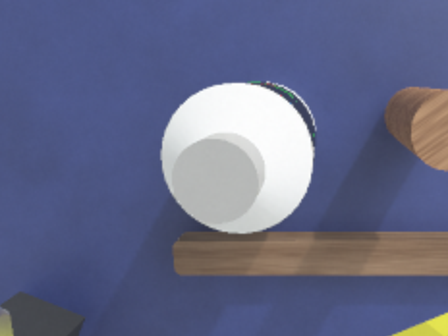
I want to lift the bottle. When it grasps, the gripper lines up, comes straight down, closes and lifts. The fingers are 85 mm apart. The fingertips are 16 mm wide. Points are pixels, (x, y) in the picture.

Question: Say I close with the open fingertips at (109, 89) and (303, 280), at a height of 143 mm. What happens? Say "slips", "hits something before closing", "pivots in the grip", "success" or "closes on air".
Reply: closes on air
